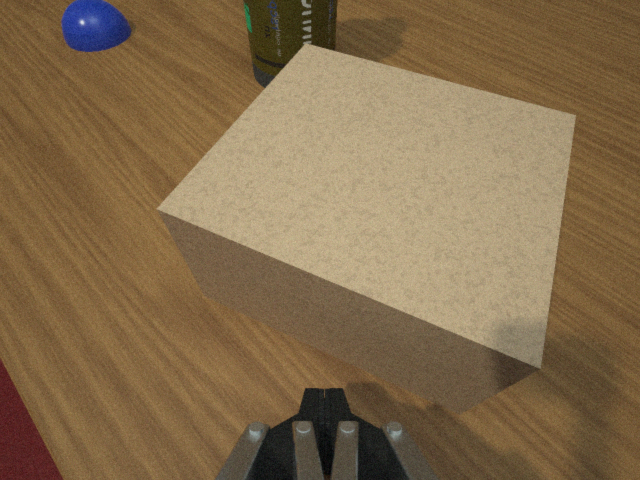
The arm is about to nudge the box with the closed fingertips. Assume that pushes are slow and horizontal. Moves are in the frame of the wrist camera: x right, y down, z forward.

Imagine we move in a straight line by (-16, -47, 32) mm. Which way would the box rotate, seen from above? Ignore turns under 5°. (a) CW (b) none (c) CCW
a

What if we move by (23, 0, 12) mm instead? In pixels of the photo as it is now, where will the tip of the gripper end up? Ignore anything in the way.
(378, 399)
